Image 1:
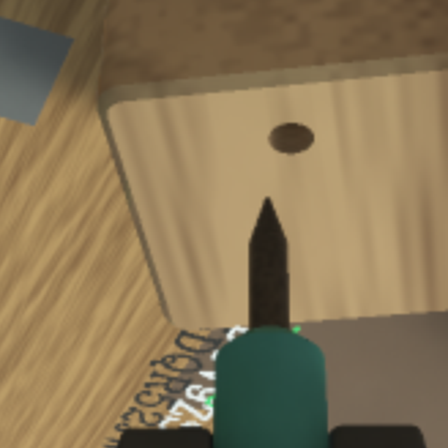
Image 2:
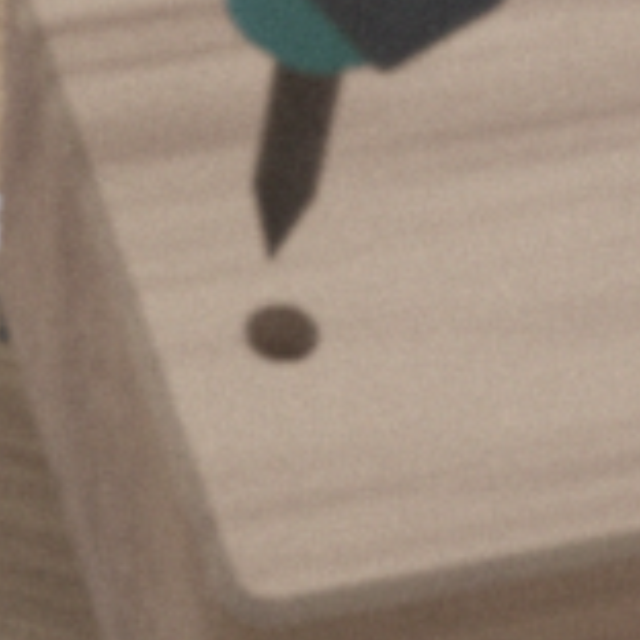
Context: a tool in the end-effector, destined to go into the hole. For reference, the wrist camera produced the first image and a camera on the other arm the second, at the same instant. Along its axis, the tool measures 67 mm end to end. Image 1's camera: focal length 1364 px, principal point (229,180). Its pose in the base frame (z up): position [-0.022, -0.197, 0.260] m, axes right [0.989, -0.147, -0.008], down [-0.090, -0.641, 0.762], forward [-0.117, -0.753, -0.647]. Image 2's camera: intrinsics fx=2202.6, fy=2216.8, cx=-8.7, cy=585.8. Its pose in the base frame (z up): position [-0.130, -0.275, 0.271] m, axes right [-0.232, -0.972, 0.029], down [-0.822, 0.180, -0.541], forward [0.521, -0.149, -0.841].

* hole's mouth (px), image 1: (291,138)
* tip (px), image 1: (267,198)
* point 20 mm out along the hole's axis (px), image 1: (294,266)
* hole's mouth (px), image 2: (281,333)
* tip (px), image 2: (270,256)
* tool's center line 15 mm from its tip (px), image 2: (303,96)
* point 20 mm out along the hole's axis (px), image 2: (323,140)
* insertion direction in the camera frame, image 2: [-0.03, 0.54, 0.84]
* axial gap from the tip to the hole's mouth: 12 mm
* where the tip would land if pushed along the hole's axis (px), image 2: (248,369)
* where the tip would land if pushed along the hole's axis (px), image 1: (266,122)
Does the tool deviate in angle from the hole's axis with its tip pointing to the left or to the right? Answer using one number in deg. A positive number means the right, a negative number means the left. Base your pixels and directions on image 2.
0
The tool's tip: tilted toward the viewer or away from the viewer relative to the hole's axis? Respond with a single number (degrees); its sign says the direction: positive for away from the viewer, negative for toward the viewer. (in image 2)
0
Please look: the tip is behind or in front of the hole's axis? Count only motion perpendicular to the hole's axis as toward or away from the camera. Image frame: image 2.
in front
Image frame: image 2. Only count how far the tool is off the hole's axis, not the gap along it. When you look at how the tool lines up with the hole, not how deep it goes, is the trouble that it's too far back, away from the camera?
No
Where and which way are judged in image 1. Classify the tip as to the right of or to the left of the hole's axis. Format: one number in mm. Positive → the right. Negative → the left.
-3
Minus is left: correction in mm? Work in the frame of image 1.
3 mm
